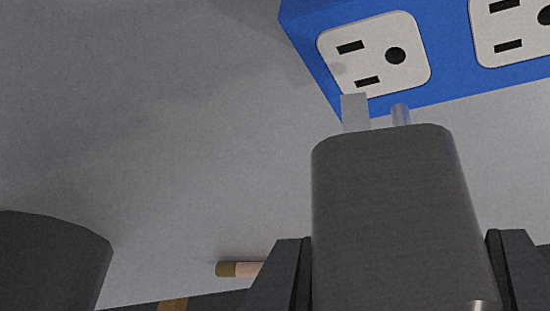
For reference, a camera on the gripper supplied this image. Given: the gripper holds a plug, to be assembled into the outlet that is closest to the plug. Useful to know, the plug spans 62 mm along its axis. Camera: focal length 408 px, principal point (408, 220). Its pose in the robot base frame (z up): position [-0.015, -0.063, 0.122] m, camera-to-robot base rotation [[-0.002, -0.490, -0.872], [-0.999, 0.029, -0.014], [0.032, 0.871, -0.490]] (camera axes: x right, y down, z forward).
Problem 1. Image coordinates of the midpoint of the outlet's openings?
(375, 61)
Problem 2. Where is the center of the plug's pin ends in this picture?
(376, 112)
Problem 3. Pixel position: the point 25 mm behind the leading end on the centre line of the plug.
(388, 188)
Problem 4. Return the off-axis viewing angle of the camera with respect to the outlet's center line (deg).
39°
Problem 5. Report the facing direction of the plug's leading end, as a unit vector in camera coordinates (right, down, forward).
[-0.15, -0.83, 0.54]
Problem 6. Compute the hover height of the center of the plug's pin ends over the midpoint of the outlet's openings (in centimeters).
2.12 cm
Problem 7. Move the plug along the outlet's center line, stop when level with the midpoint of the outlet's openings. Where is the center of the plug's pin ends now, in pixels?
(377, 56)
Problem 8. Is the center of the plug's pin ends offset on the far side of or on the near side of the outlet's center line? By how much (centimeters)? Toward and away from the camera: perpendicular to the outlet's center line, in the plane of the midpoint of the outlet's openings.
Near side, 0.16 cm
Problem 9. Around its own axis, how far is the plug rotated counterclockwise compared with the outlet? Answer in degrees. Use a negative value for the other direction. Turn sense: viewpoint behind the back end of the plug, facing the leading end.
-14
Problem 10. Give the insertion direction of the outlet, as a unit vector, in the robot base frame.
[0.00, 0.00, -1.00]
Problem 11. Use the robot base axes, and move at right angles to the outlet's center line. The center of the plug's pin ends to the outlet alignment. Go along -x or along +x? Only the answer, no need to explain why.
-x
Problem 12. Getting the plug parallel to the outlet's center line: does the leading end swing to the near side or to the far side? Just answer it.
Near side
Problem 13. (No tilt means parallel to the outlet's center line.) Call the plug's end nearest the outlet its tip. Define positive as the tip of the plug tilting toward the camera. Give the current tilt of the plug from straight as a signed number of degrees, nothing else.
-4
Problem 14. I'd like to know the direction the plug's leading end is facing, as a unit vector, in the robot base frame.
[-0.07, 0.11, -0.99]
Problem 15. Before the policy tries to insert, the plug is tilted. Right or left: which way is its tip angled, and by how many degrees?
Left, 6 degrees
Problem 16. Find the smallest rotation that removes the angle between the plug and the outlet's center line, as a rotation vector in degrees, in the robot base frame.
[-7, -4, 0]
